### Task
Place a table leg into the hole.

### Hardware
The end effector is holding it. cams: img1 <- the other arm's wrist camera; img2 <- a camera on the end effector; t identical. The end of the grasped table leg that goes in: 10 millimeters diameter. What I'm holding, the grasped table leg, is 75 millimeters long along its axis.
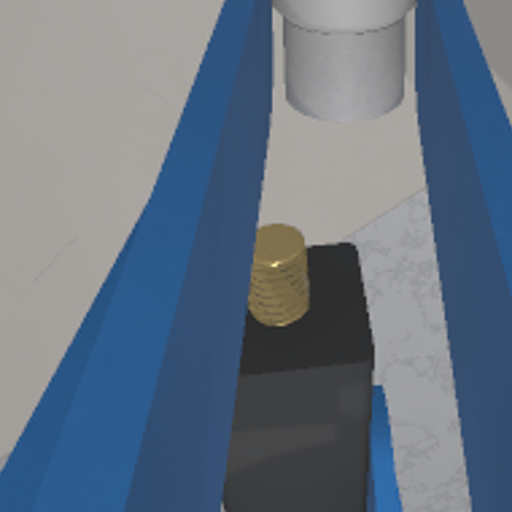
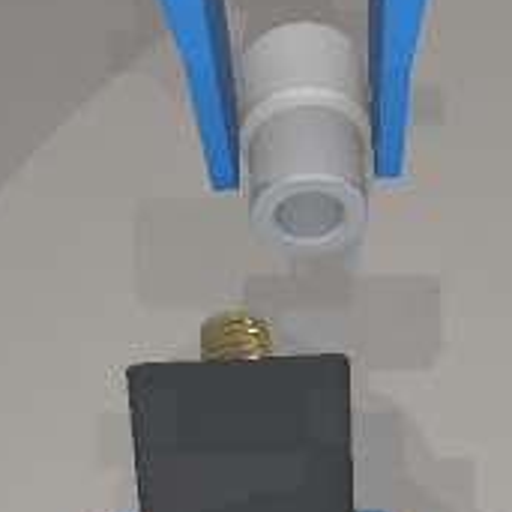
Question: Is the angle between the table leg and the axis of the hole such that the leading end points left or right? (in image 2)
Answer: Left
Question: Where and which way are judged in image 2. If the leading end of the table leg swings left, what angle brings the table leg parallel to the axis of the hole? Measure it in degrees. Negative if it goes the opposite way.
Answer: -2
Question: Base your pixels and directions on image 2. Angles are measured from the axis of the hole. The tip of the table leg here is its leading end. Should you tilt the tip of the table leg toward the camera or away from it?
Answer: away
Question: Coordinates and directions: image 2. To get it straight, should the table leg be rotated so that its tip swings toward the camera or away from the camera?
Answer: Away from the camera
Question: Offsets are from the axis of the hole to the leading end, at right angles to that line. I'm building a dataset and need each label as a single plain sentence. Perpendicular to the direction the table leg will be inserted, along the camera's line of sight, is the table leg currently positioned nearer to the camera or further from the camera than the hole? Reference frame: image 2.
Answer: It is positioned nearer to the camera.
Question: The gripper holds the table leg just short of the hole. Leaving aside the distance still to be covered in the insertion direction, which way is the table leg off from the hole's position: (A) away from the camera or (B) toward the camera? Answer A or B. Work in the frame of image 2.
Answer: B
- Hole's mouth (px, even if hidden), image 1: (345, 95)
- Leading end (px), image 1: (273, 241)
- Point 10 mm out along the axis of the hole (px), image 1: (345, 153)
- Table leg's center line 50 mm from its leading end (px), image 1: (295, 464)
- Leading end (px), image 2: (234, 328)
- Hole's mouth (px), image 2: (309, 219)
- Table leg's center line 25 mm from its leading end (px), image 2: (244, 493)
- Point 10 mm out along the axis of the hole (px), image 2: (312, 273)
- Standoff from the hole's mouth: 23 mm
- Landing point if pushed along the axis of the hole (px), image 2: (232, 200)
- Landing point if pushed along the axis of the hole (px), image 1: (267, 112)
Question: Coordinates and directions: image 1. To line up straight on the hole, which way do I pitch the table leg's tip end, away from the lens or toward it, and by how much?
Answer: Away from the lens, 3°
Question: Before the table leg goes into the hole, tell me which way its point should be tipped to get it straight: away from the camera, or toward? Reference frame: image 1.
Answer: Away
